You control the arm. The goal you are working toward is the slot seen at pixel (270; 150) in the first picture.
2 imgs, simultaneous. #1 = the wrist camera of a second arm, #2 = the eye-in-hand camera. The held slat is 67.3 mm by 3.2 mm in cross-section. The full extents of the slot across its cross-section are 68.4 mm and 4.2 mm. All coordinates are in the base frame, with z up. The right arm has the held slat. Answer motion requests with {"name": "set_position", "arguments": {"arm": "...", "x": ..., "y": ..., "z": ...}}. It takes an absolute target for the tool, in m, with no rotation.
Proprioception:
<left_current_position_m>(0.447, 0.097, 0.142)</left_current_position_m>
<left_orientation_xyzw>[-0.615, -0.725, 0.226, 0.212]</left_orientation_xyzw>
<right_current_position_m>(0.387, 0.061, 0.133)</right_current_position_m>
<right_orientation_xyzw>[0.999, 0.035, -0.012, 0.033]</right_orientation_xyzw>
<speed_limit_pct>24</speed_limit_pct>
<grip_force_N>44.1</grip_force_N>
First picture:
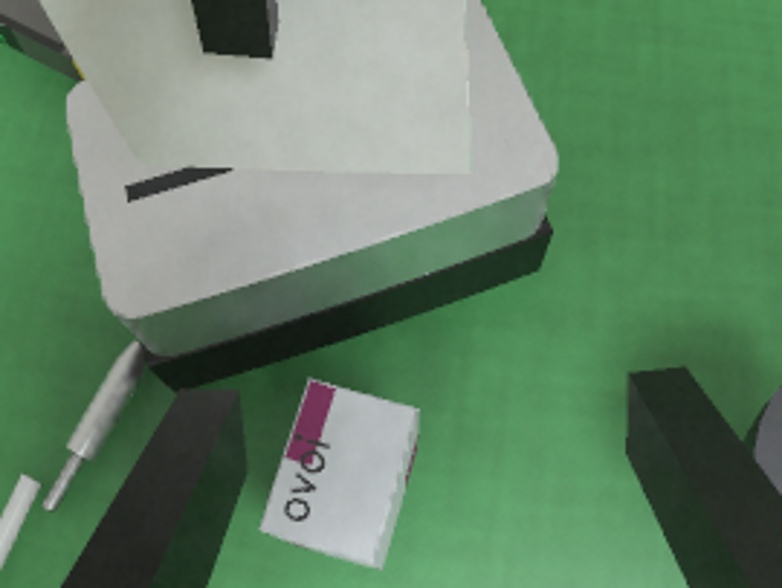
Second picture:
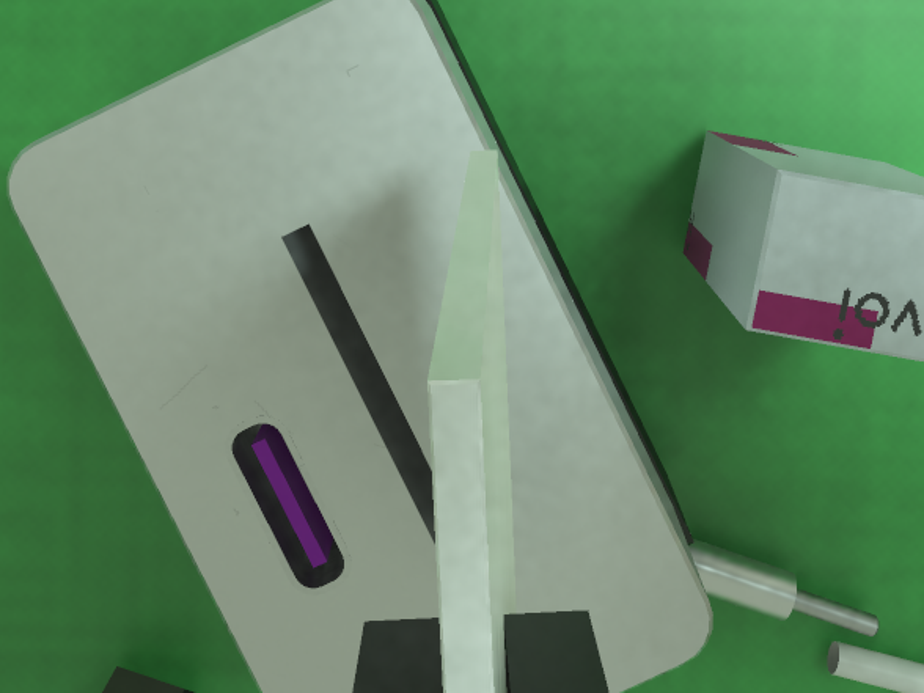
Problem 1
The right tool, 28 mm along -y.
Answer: {"name": "set_position", "arguments": {"arm": "right", "x": 0.387, "y": 0.033, "z": 0.133}}
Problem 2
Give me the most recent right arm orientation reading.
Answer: [0.999, 0.035, -0.012, 0.033]
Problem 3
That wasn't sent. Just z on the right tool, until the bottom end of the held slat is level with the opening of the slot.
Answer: {"name": "set_position", "arguments": {"arm": "right", "x": 0.387, "y": 0.061, "z": 0.113}}
